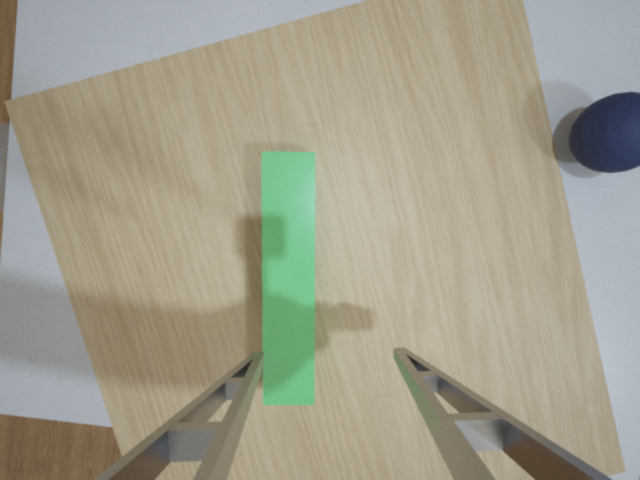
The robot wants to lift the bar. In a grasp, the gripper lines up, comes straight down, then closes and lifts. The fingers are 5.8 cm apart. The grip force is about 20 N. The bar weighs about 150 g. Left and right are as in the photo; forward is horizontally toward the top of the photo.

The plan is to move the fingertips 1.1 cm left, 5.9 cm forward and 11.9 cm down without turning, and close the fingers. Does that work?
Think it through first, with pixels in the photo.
Open fingertips: (272, 221) and (346, 219)
Their height above the table: 1.4 cm
Way in: a finger hits the bar at (264, 225).
Answer: No.
